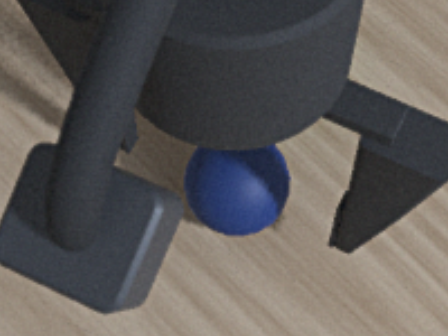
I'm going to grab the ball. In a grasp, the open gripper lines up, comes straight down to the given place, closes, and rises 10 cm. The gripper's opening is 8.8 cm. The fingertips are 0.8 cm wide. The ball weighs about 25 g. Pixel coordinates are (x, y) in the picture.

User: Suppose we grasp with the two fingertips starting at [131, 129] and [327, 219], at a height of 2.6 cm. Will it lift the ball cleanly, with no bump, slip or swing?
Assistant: Yes
